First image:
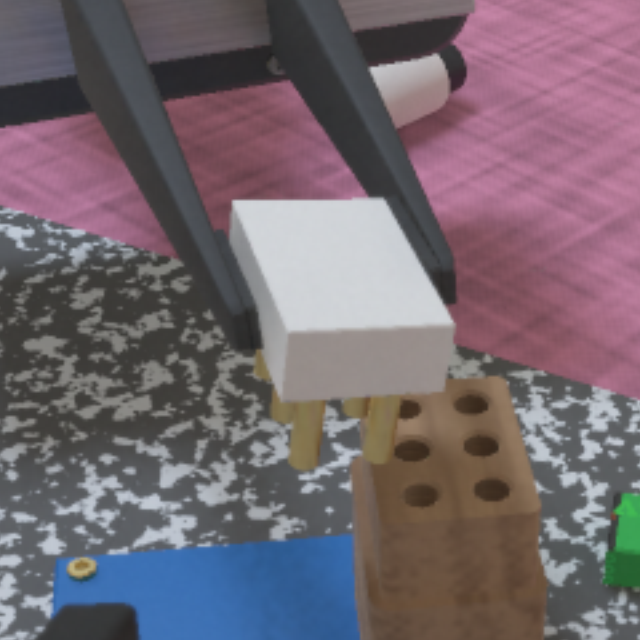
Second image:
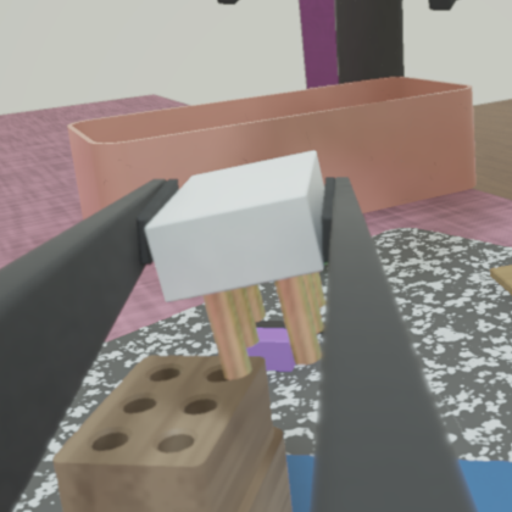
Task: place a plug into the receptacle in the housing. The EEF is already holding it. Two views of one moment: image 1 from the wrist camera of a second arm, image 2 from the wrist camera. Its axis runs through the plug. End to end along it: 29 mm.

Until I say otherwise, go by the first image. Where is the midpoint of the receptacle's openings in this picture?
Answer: (446, 445)

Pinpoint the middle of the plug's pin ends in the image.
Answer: (321, 412)

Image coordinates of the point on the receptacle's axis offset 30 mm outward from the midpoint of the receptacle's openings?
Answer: (449, 299)

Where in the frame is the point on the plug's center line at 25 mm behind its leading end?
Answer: (337, 282)

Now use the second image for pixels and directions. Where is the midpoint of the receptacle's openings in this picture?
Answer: (169, 403)

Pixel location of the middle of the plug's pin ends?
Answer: (279, 336)

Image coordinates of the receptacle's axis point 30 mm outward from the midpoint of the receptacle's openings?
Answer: (146, 250)

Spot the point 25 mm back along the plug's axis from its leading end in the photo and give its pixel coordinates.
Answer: (246, 206)

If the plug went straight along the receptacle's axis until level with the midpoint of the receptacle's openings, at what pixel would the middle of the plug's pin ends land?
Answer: (285, 394)

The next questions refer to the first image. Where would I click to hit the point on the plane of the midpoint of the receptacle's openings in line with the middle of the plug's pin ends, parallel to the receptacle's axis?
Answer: (324, 468)

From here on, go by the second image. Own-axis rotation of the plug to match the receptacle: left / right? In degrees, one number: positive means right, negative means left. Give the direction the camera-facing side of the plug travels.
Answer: -10

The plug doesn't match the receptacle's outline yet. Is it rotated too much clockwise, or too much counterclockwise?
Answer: It's rotated too much counterclockwise.

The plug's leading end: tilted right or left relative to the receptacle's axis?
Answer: right

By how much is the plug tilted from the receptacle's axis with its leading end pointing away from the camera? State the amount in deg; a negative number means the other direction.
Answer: -3

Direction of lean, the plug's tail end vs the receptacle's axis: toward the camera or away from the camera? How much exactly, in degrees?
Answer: away, 3 degrees
